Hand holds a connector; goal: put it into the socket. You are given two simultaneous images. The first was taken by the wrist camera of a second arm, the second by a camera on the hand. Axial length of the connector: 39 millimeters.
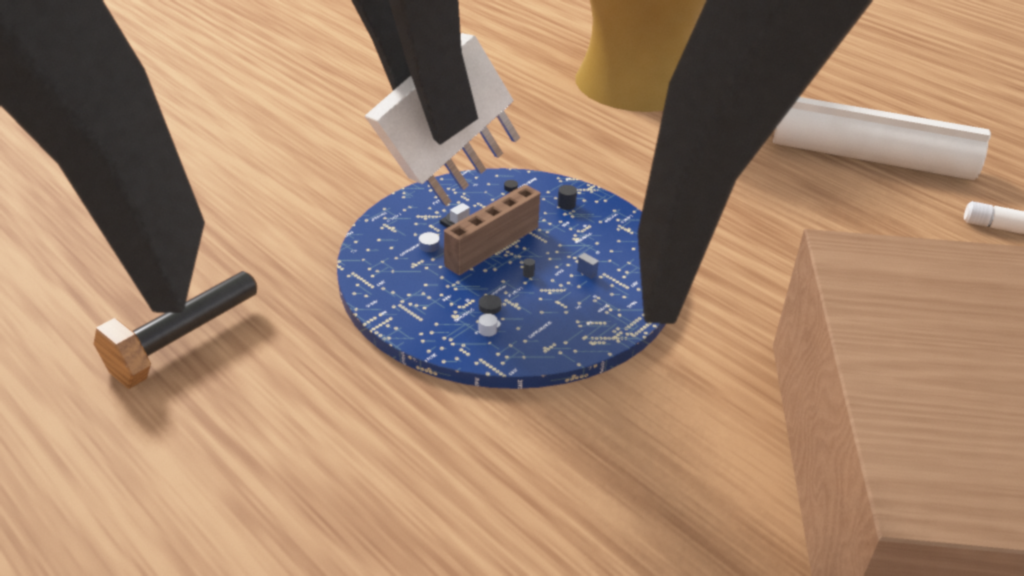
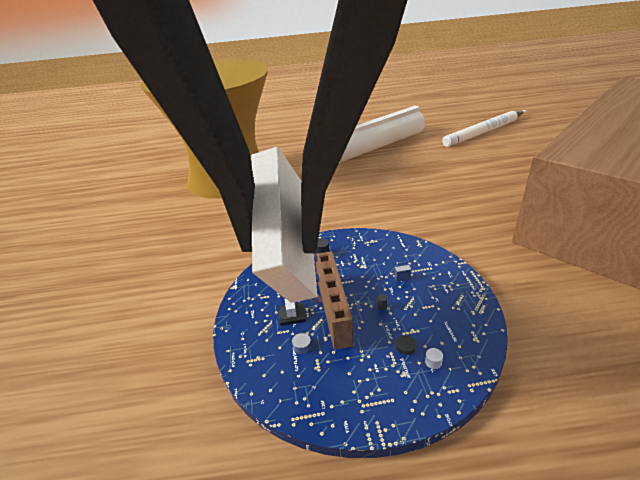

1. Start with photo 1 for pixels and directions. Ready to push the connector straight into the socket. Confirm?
No. Swing the connector's back end 30 deg to the right, pivoting on its bottom. Turn it 9 deg anticlockwise, as seen from its back end. Move the connector 4.1 mm to the right and 4.0 mm toward the viewer. Then push it straight in.
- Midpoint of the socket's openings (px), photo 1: (493, 211)
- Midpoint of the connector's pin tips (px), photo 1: (481, 170)
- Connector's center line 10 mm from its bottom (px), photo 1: (466, 147)
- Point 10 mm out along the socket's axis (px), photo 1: (494, 185)
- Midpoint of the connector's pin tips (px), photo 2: (314, 259)
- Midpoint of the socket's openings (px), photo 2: (331, 283)
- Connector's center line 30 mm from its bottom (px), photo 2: (279, 219)
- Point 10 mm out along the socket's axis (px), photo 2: (330, 263)
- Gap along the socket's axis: 13.1 mm
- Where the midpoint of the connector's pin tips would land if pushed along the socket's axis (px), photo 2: (317, 285)
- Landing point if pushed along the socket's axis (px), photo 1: (481, 204)
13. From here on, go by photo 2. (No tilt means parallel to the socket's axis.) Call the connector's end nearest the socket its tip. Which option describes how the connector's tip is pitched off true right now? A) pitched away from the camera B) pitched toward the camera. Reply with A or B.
A
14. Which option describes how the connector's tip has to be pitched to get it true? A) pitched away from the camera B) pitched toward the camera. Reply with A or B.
B
